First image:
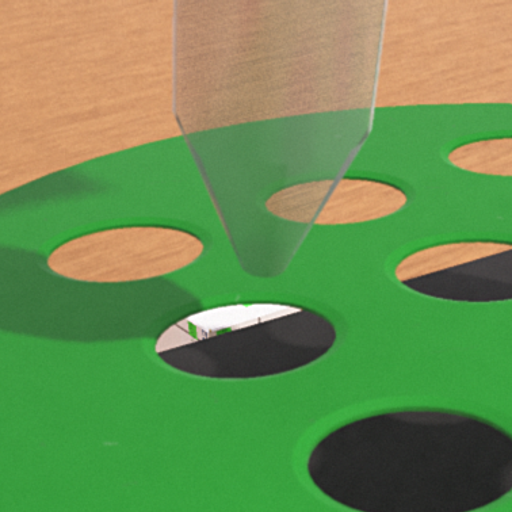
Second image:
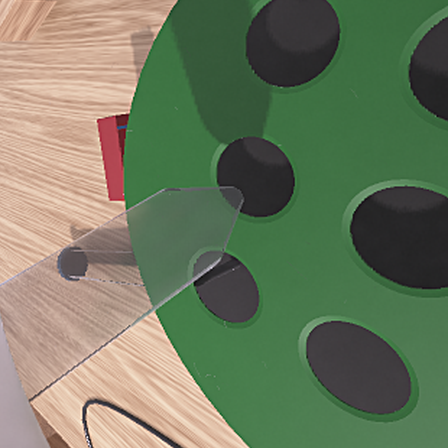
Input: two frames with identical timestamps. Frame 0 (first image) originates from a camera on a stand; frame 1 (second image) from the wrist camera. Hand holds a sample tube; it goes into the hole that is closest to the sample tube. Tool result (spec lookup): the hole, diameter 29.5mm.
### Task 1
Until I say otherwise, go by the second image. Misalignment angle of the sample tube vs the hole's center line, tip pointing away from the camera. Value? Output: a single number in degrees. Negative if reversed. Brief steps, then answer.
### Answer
If it were straight, the sample tube would be seen about 36° from end-on
It's seen about 45° from end-on
Its tail end leans 45 - 36 = 9° away from the camera, so its tip points towards the camera
So: -9
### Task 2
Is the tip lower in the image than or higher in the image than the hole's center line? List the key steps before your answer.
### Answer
Tip at (234, 195), hole at (251, 177)
Gap along the axis ≈ 12.3 mm
Pushed straight in, it lands at (254, 189)
Its miss has a component of 11.9 px down in the image
Scale that way ≈ 2.84 px/mm
Offset = 11.9 / 2.84 = 4.2 mm
So: lower
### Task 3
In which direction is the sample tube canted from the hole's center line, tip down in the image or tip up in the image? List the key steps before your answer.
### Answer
Tip at (234, 195)
50 mm back along its center line: (129, 264)
If it were straight, that would be at (129, 230)
The difference has a component of 33.7 px down in the image
At about 3.52 px/mm, that's 33.7 / 3.52 = 9.6 mm
Its tail end leans asin(9.6 / 50) = 11° that way, so its tip points up in the image
So: up
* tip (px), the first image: (263, 264)
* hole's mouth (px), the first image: (245, 333)
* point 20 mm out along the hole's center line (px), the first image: (235, 214)
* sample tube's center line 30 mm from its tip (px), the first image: (275, 82)
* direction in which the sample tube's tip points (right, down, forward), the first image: [-0.11, 0.72, 0.68]
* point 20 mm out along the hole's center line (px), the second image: (216, 188)
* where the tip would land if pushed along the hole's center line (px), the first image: (268, 336)
